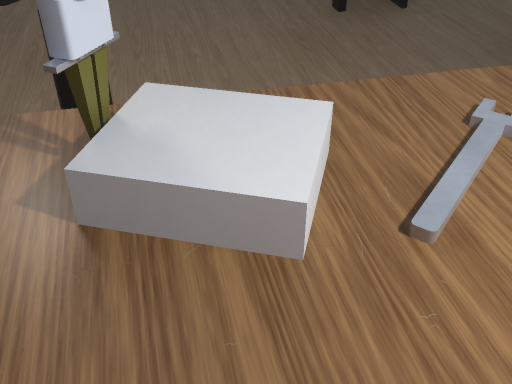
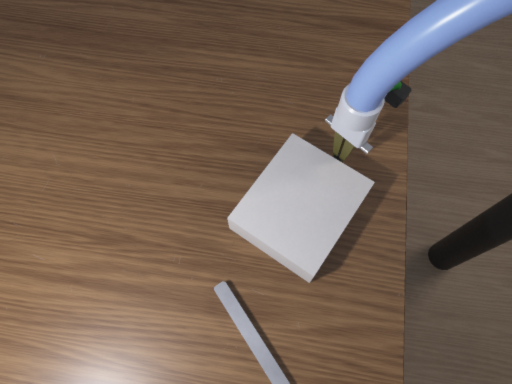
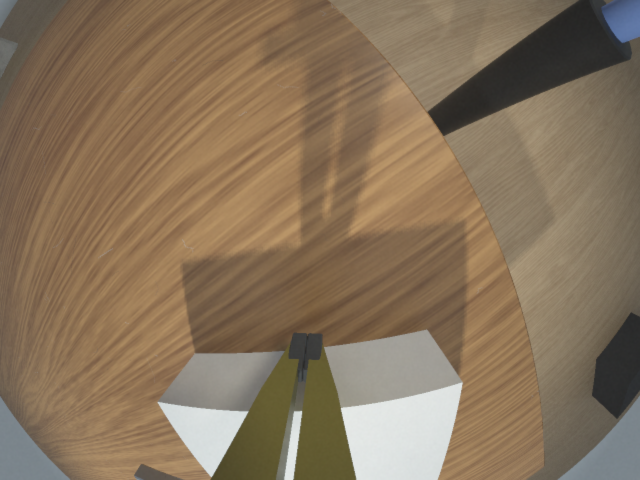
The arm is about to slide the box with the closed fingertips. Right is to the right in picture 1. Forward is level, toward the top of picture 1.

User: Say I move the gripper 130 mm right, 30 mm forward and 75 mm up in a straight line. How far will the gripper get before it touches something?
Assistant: About 13 mm
